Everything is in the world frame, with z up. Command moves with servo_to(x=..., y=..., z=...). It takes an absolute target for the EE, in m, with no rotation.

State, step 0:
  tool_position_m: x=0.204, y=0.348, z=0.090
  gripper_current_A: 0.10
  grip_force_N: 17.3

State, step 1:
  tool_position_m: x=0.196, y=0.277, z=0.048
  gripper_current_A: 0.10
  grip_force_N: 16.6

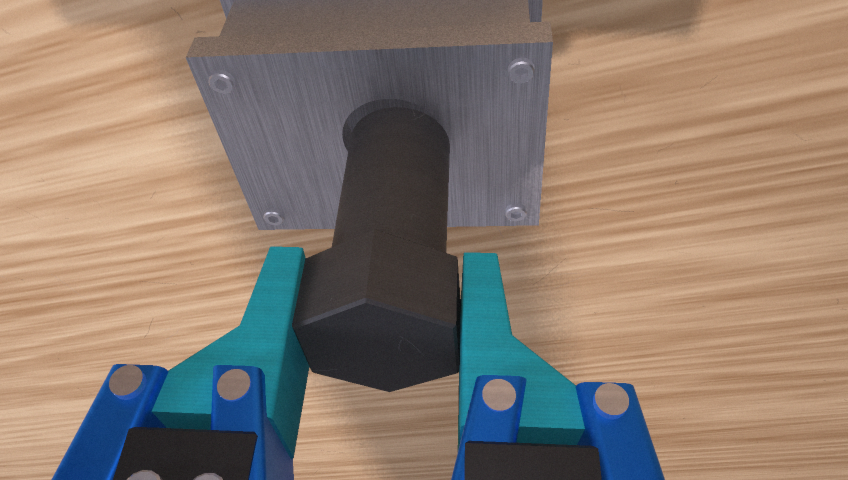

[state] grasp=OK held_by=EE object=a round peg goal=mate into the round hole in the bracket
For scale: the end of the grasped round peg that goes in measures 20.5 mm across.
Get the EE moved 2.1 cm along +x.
servo_to(x=0.217, y=0.277, z=0.048)
